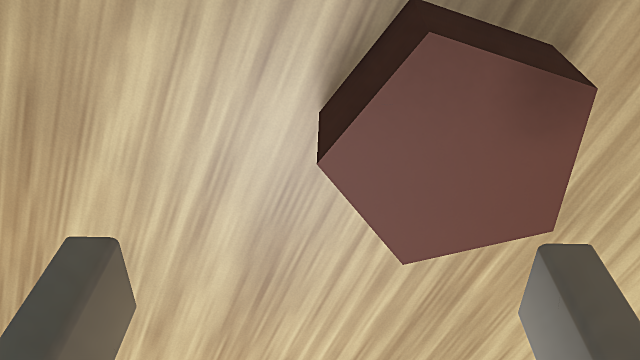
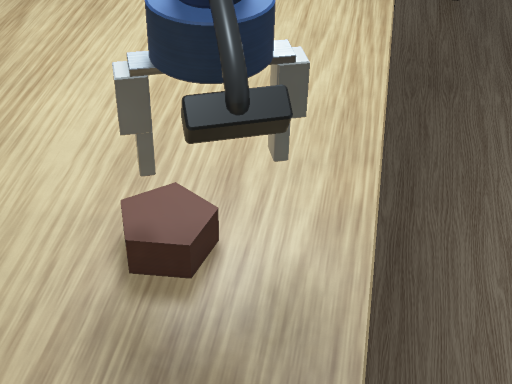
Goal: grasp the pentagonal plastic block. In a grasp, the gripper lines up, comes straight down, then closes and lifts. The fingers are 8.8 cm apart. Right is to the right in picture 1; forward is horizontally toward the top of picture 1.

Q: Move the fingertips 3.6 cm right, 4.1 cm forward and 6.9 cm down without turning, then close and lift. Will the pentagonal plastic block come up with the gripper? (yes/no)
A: no

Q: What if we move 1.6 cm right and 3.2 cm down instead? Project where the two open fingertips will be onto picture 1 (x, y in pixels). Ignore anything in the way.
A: [224, 192] and [547, 196]

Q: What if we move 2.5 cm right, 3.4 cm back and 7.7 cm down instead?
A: [277, 197] and [508, 200]
